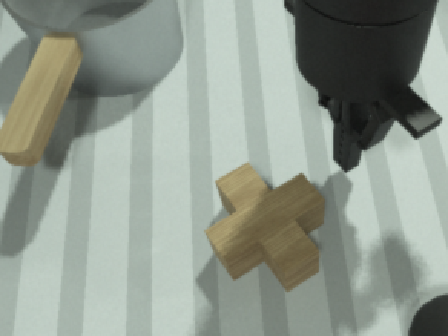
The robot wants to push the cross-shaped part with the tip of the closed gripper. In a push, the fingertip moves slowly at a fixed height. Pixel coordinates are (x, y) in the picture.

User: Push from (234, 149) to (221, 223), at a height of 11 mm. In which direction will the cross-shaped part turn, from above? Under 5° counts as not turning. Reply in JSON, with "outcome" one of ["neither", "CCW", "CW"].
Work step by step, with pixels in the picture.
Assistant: In the picture, it goes mostly down.
The center of mass is at (267, 227). Projected to the push's height, it's at (268, 231).
The push's line passes left of the center of mass.
Pushing down, left of the center of mass, turns it counterclockwise.
Answer: {"outcome": "CCW"}
